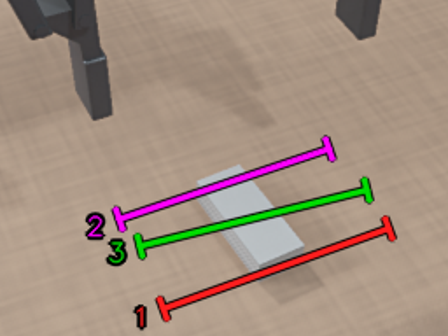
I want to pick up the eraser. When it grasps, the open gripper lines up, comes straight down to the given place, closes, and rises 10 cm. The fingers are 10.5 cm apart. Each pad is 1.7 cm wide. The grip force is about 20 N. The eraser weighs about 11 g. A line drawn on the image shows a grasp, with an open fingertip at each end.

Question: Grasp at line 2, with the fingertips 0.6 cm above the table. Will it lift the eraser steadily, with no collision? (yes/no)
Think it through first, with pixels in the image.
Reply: Open fingertips: (119, 219) and (328, 148)
Way in: clear.
The fingers overlap it by 0.6 cm from their tips.
Width at the pads: 2.1 cm
Once gripped, the pads press on it head-on.
Weight: about 11 g
Center of mass: (248, 221), 2.3 cm horizontally from the middle of where it's gripped
The pads can hold that.
Answer: yes
